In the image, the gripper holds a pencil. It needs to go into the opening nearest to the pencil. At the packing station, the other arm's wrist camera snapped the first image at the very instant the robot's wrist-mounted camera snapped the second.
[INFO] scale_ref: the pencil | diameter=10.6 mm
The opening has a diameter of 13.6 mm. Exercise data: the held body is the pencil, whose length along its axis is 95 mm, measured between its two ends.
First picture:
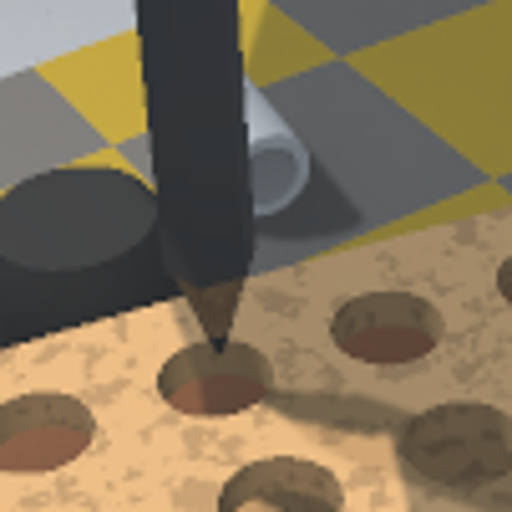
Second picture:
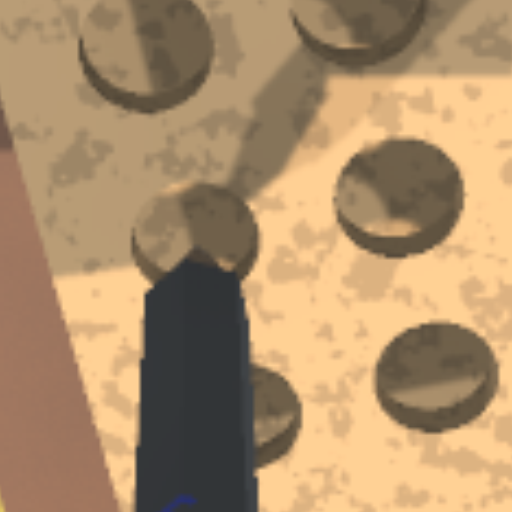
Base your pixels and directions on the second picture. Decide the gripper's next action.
It's lined up and straight, so push it straight in.
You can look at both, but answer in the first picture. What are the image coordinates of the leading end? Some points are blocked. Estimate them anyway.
(219, 350)
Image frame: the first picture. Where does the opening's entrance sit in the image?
(215, 377)
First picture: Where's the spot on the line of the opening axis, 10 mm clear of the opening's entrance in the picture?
(207, 310)
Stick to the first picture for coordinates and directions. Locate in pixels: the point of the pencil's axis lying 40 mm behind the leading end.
(191, 47)
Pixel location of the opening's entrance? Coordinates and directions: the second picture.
(195, 241)
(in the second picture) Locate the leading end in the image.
(197, 250)
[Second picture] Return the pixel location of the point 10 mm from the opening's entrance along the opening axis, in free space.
(195, 282)
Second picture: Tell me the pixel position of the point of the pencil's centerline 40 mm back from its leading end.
(197, 444)
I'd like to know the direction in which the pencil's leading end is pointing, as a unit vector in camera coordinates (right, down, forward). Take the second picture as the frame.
[0.00, -0.46, 0.89]
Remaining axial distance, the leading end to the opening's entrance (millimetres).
4 mm
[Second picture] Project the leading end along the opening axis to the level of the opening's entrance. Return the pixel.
(197, 234)
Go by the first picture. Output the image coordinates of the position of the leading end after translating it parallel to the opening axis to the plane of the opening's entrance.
(222, 377)
